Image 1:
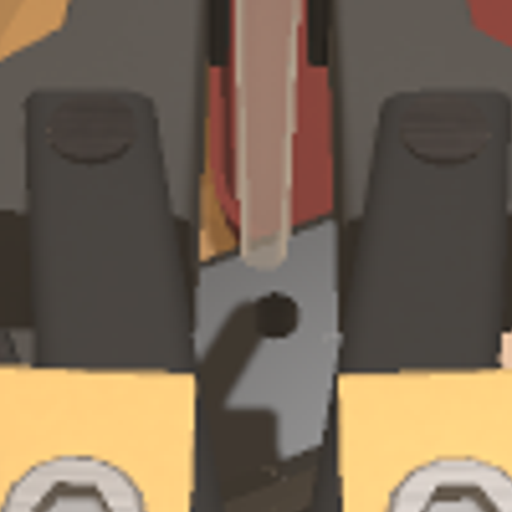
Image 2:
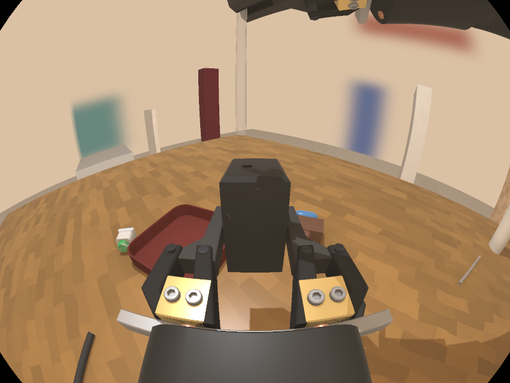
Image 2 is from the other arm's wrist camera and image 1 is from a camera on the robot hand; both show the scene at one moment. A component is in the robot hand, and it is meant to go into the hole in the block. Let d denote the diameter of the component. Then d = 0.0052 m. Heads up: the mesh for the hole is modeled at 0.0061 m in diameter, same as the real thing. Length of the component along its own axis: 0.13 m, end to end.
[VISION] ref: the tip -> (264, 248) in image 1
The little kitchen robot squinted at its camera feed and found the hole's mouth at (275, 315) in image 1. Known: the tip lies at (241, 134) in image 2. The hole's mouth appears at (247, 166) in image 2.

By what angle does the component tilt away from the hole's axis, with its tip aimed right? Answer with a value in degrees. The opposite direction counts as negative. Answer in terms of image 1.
-0.2
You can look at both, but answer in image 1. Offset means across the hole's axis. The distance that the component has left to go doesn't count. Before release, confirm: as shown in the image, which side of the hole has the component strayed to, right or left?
Left
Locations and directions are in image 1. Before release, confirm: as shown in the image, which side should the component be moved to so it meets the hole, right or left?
Right
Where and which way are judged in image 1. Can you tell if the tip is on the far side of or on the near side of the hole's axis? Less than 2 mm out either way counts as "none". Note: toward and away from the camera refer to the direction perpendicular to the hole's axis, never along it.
far side
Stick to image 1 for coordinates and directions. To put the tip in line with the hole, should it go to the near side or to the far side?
near side
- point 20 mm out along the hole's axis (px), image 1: (276, 255)
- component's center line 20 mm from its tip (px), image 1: (264, 173)
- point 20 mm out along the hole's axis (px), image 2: (246, 127)
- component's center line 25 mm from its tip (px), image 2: (240, 85)
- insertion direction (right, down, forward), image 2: [0.00, 0.93, 0.37]
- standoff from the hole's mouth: 16.2 mm
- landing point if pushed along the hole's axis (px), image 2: (241, 166)
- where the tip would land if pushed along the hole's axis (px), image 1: (263, 297)
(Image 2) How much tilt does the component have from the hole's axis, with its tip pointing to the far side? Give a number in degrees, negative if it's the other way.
-0.1
